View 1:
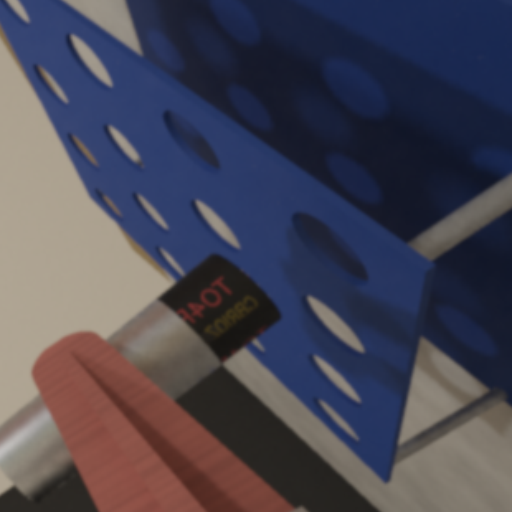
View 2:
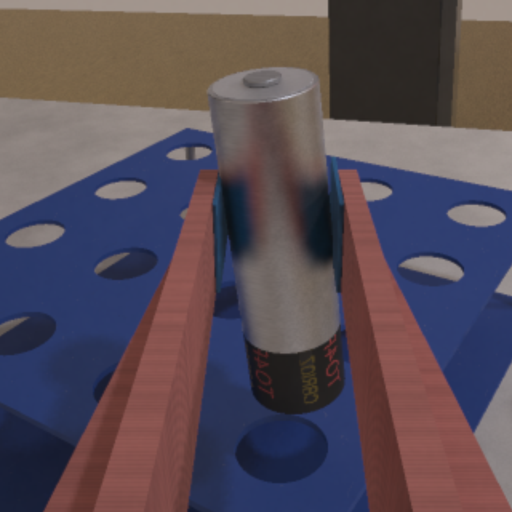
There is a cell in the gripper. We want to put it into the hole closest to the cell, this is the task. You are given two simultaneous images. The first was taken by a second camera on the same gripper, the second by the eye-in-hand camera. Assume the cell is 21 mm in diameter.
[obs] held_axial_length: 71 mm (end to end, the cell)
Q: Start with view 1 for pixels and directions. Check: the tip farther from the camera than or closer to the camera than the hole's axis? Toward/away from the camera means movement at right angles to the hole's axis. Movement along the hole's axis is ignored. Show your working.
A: View 1: tip at (246,285), hole at (328,249)
View 2: tip at (298,382), hole at (281,446)
Let g be the gap along the axis, d the offset away from view 1's camera, and s the offset downward in view 1
s ≈ -3.8 mm
In view 1 it looks 16.5 mm out along the axis: 0.96 g + 0.29 d = 16.5
In view 2 it looks 4.5 mm across the axis (right is positive): -0.55 d - 0.84 s = 4.5
Solving: g = 17.9 mm, d = -2.4 mm
Answer: Closer
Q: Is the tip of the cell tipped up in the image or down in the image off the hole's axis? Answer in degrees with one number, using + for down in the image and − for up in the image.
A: -3
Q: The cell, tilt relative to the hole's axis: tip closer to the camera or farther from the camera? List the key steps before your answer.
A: If it were straight, the cell would be seen about 78° from end-on
It's seen about 80° from end-on
Its tail end leans 80 - 78 = 2° farther from the camera, so its tip points closer to the camera
Answer: Closer
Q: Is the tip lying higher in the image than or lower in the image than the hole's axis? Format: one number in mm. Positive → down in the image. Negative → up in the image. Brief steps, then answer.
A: Tip at (246,285), hole at (328,249)
Gap along the axis ≈ 18.0 mm
Pushed straight in, it lands at (319,234)
Its miss has a component of 17.8 px up in the image
Scale that way ≈ 4.69 px/mm
Offset = 17.8 / 4.69 = 3.8 mm
Answer: -3.8
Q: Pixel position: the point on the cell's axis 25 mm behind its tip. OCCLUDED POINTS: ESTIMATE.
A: (156,356)
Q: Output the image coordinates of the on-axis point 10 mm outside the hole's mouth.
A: (287,277)
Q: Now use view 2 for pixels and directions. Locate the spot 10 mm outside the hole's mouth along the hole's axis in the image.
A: (279,412)
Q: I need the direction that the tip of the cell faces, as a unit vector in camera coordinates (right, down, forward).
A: [0.10, 0.92, 0.39]
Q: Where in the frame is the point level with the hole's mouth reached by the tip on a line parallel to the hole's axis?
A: (300,445)
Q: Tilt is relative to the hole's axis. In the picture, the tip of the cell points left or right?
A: right
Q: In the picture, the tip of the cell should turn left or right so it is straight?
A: left
